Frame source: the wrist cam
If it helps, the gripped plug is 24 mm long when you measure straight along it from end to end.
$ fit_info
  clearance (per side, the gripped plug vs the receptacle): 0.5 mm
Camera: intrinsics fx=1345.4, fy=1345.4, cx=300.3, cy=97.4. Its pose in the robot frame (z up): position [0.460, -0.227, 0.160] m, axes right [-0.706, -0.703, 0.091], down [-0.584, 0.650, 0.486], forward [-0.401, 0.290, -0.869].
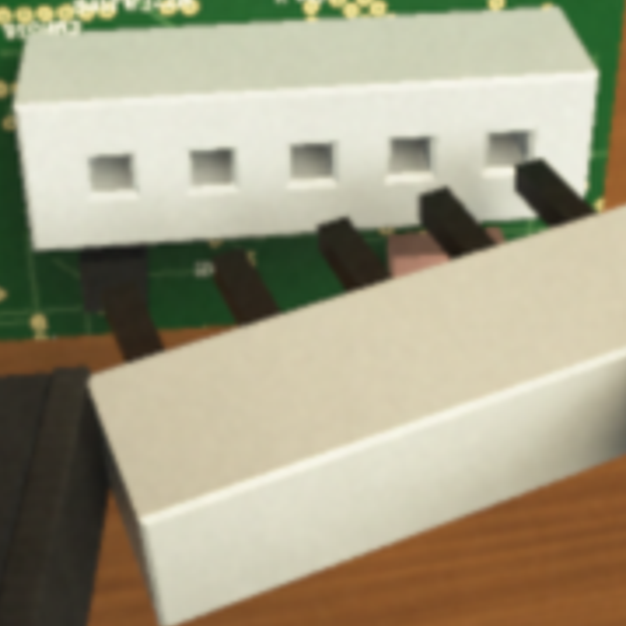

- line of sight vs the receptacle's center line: 33°
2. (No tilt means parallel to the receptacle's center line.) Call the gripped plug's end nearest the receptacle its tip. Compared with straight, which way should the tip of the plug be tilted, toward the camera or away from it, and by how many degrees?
Away from the camera, 4°
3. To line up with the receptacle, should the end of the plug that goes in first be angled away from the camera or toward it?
away
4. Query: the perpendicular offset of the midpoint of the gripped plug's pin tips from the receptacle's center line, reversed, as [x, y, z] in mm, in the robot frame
[-0.5, 1.1, 0.0]
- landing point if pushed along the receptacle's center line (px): x=317, y=152
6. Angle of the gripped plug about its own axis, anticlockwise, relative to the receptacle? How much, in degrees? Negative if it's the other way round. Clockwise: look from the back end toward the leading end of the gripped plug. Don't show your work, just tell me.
4
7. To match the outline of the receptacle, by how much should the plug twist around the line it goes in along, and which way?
Clockwise, 4°.
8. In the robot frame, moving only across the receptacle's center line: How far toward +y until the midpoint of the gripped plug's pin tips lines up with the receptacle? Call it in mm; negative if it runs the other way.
1
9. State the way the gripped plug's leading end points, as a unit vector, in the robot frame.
[0.21, 0.18, -0.96]
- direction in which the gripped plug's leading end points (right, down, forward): [-0.37, -0.47, 0.80]
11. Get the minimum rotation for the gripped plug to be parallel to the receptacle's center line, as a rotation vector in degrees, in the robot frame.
[-11, 12, 0]
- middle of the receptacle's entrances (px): x=311, y=165
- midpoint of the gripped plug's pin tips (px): x=333, y=233
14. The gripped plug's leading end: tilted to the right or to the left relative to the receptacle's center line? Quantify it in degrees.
left, 16°
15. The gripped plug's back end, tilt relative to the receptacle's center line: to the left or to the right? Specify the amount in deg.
right, 16°
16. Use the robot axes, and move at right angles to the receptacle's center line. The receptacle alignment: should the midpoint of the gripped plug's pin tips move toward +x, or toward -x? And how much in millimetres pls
-x, 1 mm
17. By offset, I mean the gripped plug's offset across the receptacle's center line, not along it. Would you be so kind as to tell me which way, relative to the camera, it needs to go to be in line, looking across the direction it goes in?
Away from the camera
